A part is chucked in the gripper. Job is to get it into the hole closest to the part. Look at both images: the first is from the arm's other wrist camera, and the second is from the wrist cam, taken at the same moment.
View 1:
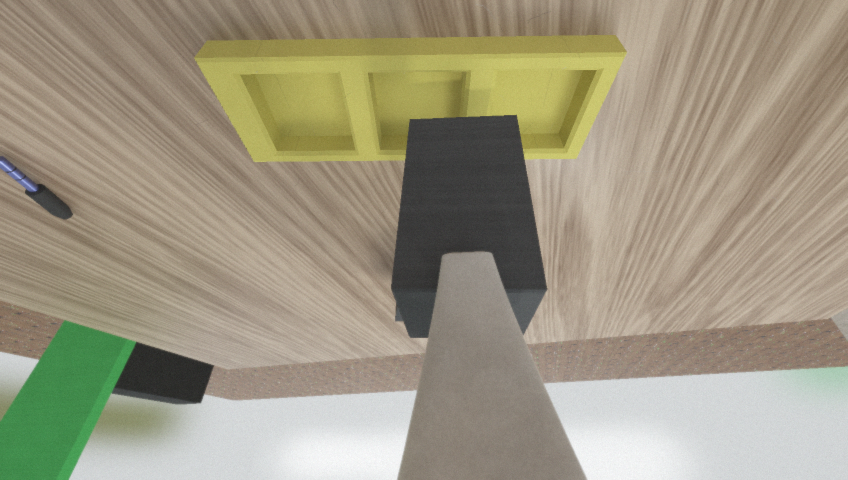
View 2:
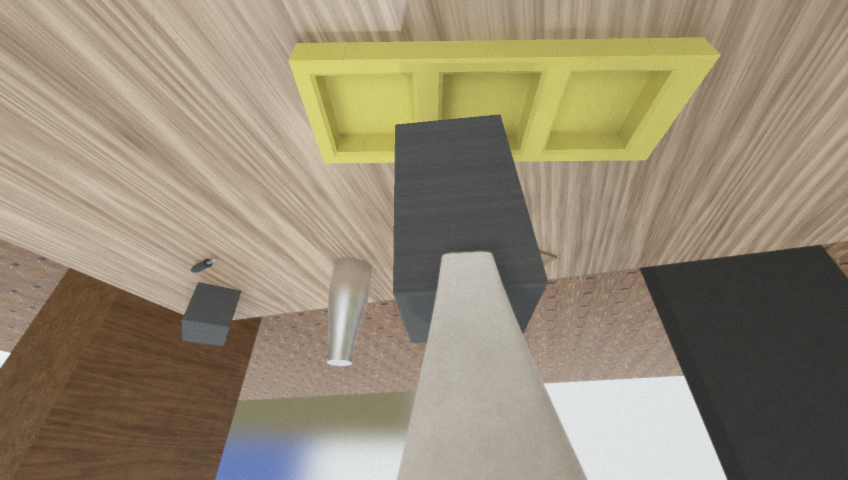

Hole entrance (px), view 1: (418, 117)
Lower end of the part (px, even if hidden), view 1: (461, 156)
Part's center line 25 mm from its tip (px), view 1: (462, 196)
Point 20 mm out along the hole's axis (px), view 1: (417, 142)
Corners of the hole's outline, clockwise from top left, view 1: (367, 75), (466, 73), (459, 151), (379, 152)
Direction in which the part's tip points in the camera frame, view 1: [0.05, -0.83, 0.55]
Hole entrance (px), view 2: (485, 118)
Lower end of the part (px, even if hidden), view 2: (448, 158)
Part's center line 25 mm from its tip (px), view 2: (453, 197)
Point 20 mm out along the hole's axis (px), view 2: (489, 143)
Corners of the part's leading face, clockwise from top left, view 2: (397, 124), (497, 114), (489, 185), (409, 192)
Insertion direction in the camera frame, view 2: [0.00, -0.83, 0.56]
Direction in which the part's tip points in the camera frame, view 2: [-0.04, -0.82, 0.57]
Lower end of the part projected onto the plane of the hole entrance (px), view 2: (446, 119)
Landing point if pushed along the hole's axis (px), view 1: (458, 116)
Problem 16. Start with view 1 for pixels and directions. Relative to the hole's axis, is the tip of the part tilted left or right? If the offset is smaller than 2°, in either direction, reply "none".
Right
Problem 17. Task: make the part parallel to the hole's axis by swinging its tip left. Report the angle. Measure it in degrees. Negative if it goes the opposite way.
2.6
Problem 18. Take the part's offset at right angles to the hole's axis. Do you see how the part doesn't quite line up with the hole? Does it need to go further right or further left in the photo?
It needs to go further left.
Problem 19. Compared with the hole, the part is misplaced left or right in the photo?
Right
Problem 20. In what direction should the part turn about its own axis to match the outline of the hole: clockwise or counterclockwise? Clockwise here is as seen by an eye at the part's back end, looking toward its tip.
Clockwise
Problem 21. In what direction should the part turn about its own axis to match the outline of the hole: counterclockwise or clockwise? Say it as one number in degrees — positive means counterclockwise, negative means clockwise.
-3.9
